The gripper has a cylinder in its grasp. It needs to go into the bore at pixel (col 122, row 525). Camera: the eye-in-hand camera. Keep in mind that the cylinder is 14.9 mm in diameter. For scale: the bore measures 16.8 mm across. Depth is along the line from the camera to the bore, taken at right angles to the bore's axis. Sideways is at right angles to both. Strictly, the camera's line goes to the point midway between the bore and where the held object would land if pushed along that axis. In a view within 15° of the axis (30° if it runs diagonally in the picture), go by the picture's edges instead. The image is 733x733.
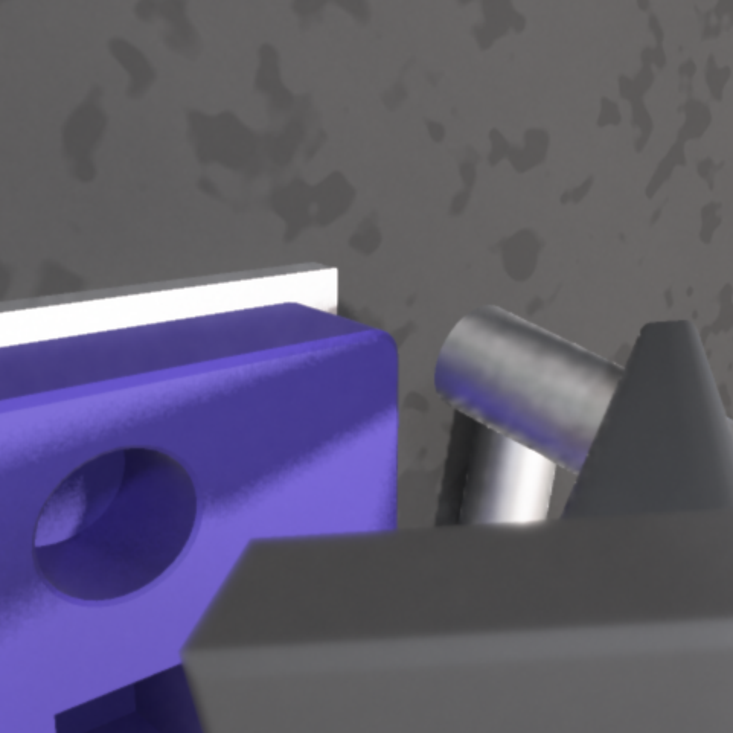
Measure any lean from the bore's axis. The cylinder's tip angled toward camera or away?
toward
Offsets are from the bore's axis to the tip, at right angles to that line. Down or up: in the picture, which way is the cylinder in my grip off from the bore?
up
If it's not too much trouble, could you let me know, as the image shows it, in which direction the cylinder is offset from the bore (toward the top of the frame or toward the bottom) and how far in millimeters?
Toward the top of the frame, 34.9 mm
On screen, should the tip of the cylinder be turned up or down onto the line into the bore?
down
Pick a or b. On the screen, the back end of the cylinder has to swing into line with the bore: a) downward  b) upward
b
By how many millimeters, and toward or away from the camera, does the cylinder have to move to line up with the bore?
32.4 mm toward the camera.
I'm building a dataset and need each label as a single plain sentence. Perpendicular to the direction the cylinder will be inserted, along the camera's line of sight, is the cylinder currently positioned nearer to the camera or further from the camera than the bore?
It is positioned further from the camera.
